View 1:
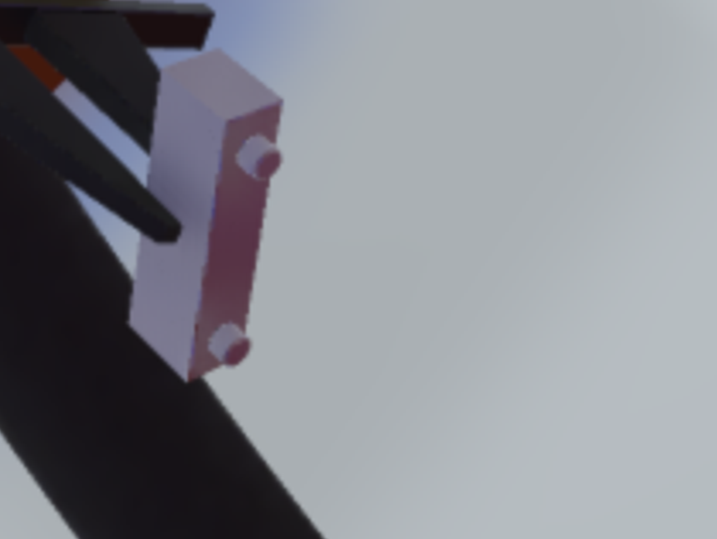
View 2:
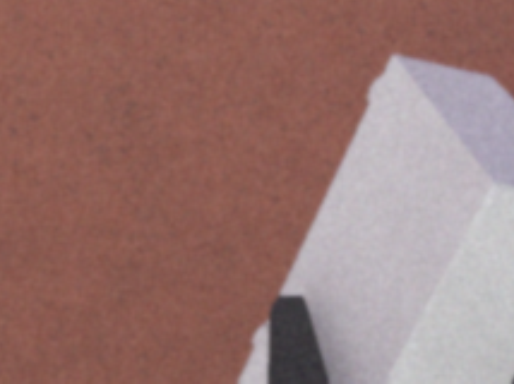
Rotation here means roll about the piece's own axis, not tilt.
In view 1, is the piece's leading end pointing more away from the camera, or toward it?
Toward
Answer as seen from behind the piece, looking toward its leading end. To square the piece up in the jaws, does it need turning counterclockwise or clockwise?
Counterclockwise
